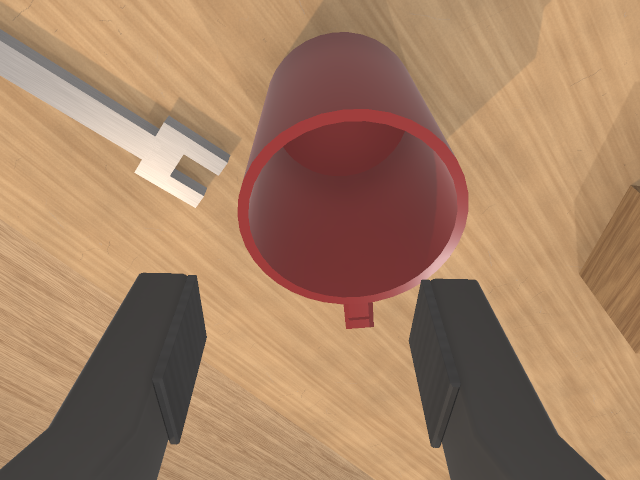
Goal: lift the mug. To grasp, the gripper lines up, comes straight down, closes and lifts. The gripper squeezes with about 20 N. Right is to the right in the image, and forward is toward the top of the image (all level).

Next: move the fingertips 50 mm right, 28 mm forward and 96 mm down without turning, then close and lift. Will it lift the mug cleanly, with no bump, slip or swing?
No

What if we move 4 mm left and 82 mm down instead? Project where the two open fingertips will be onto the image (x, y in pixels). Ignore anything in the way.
(242, 131) and (360, 134)

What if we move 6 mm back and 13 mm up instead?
(191, 388) and (423, 392)

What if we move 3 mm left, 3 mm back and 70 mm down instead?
(240, 154) and (365, 158)

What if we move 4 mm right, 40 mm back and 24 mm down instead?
(255, 353) and (396, 355)

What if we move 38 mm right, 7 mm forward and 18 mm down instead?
(397, 219) and (583, 223)
